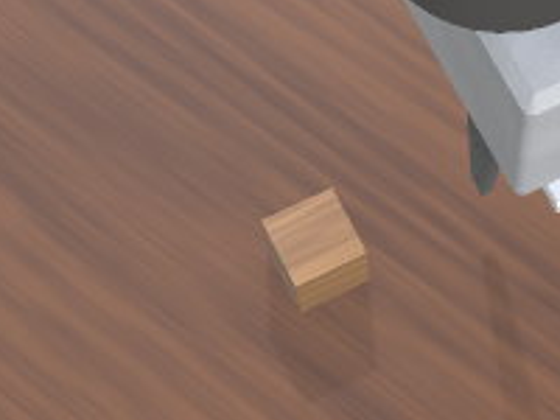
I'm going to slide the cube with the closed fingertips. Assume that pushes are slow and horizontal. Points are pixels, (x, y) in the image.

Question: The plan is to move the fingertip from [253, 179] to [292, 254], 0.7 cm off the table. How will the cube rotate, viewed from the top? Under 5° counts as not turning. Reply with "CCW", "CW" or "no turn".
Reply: CCW
